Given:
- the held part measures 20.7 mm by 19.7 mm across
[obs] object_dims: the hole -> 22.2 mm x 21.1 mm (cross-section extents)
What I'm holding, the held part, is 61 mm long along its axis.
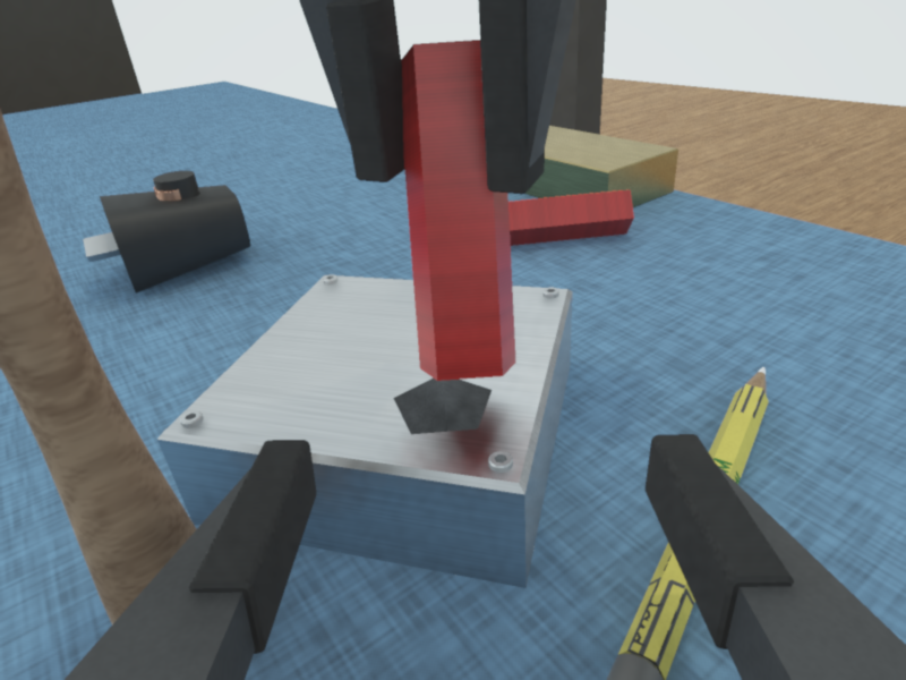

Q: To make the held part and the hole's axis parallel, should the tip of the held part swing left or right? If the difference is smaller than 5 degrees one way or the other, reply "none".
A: none
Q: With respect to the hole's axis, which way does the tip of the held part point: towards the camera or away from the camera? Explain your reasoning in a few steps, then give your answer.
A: If it were straight, the held part would be seen about 56° from end-on
It's seen about 78° from end-on
Its upper end leans 78 - 56 = 22° away from the camera, so its tip points towards the camera
=> towards
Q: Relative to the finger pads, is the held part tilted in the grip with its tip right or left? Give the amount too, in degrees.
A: 10 degrees right
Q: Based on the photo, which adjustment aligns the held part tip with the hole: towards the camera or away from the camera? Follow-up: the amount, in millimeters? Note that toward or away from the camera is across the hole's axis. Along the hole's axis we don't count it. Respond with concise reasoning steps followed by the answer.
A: Tip at (468, 368), hole at (443, 403)
Gap along the axis ≈ 9.0 mm
Pushed straight in, it lands at (471, 403)
Its miss has a component of 1.9 px towards the camera
Scale that way ≈ 2.81 px/mm
Offset = 1.9 / 2.81 = 0.7 mm
=> 0.7 mm away
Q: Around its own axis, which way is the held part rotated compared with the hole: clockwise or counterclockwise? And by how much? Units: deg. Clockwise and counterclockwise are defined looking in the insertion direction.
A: 0 degrees
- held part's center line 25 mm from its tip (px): (461, 248)
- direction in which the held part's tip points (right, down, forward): [0.07, 0.98, 0.16]
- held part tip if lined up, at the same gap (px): (439, 369)
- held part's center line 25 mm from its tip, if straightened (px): (460, 258)
